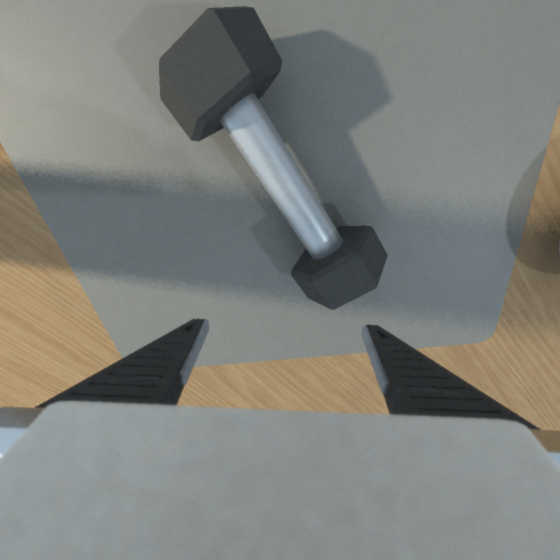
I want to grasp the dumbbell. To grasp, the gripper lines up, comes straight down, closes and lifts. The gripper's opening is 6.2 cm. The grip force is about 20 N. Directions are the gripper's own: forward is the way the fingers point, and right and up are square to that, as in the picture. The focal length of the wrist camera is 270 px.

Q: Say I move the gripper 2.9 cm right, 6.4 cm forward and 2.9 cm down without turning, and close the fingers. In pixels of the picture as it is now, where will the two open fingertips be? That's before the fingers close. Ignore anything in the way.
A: (282, 300) and (376, 303)

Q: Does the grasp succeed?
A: No.
